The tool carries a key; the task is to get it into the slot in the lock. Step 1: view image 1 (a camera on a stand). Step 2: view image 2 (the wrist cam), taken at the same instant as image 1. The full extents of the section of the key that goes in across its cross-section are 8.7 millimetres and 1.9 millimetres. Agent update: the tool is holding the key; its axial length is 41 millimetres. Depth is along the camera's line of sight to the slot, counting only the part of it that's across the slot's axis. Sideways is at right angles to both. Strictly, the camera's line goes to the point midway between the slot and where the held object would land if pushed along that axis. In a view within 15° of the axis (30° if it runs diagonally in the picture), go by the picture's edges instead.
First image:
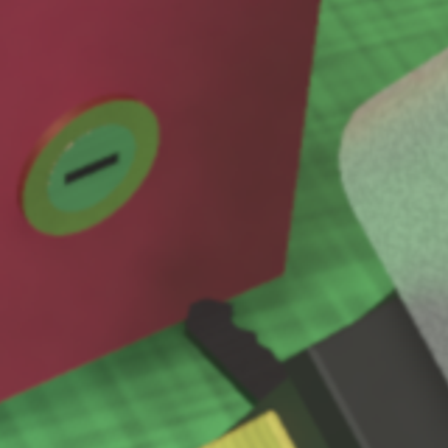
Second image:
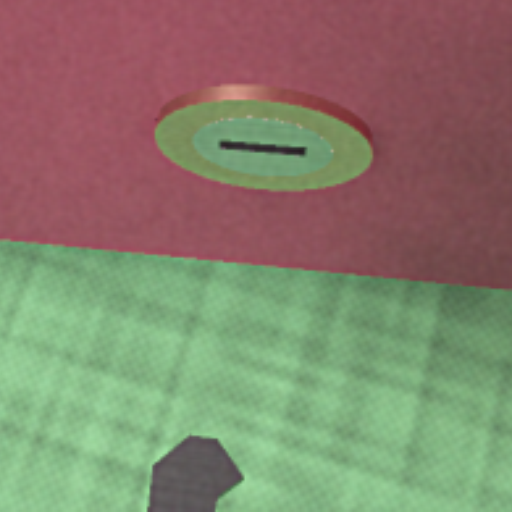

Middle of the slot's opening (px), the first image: (91, 168)
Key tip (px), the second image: (203, 439)
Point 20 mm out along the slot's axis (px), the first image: (175, 254)
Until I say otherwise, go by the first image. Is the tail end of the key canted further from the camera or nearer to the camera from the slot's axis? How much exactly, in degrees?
0 degrees
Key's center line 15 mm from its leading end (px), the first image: (263, 374)
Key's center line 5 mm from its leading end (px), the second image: (197, 496)
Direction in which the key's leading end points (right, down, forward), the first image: [-0.58, -0.62, 0.53]
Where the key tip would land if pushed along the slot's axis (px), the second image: (233, 146)
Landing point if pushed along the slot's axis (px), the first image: (72, 177)
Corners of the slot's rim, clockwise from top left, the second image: (218, 139), (306, 147), (306, 156), (219, 148)
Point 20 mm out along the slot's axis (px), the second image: (245, 340)
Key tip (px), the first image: (197, 305)
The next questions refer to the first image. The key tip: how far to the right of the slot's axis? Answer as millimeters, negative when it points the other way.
-2.8
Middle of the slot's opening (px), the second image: (262, 147)
